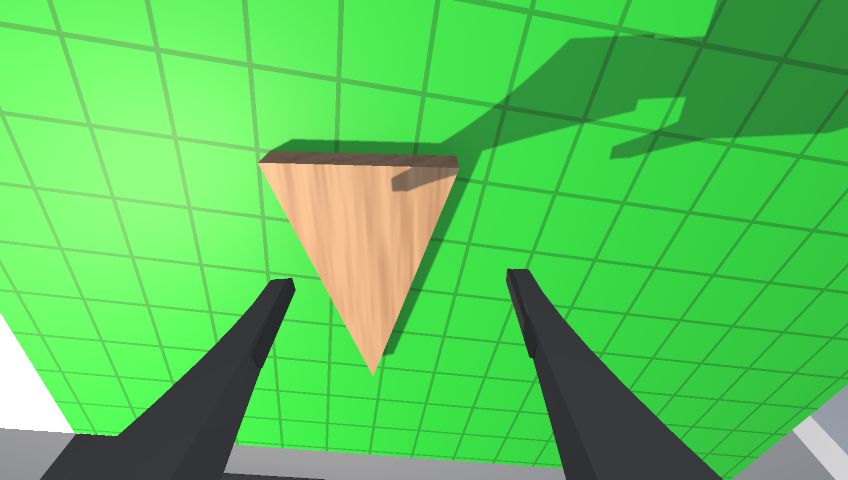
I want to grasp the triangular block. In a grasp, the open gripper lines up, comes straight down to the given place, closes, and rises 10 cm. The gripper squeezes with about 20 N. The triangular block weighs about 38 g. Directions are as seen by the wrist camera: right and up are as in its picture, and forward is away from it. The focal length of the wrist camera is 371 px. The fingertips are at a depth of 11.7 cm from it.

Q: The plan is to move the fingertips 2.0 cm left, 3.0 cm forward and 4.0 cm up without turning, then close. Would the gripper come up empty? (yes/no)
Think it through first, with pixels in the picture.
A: Open fingertips: (269, 173) and (438, 165)
Their height above the table: 0.8 cm
Way in: a finger hits the triangular block at (442, 167).
Answer: yes

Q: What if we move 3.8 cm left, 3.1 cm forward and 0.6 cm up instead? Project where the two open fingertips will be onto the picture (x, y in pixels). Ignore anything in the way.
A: (227, 258) and (394, 251)
